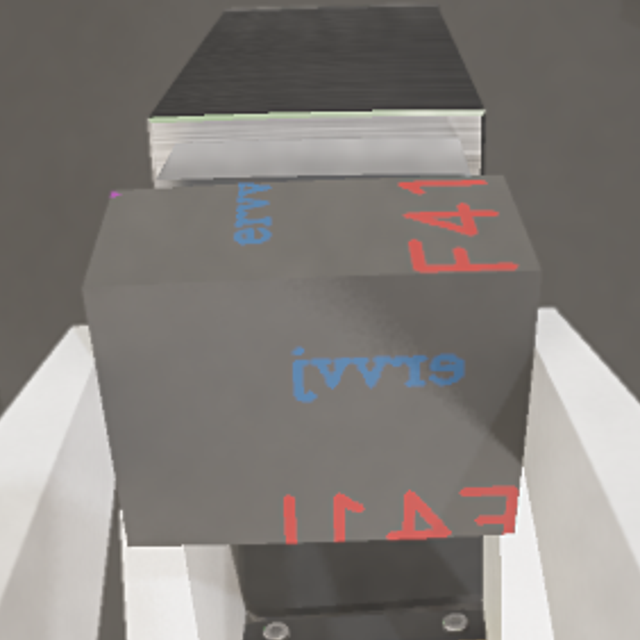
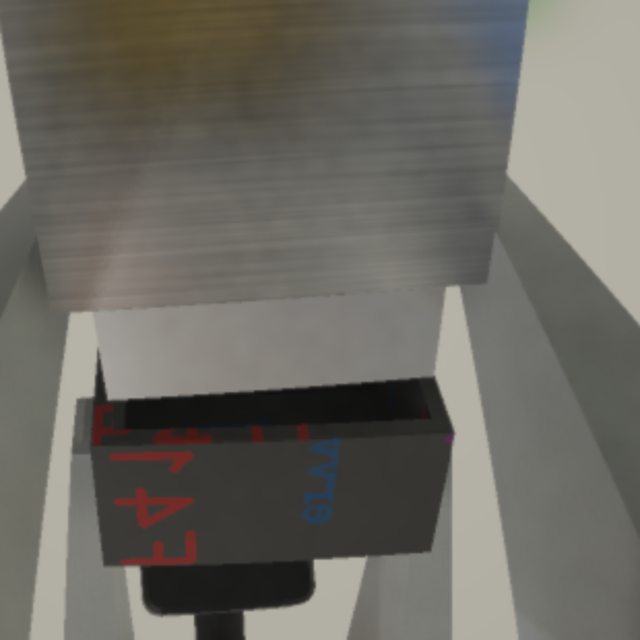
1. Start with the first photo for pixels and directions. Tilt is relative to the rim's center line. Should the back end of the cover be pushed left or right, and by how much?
Left, 4.0°
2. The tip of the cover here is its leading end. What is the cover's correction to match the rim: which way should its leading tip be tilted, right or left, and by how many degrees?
Right, 4.0 degrees
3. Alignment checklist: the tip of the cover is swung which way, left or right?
left
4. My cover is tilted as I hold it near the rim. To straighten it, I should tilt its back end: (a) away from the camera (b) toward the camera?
b
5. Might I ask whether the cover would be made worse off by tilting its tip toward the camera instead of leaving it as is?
Yes
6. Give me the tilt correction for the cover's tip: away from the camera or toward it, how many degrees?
Away from the camera, 6.5°
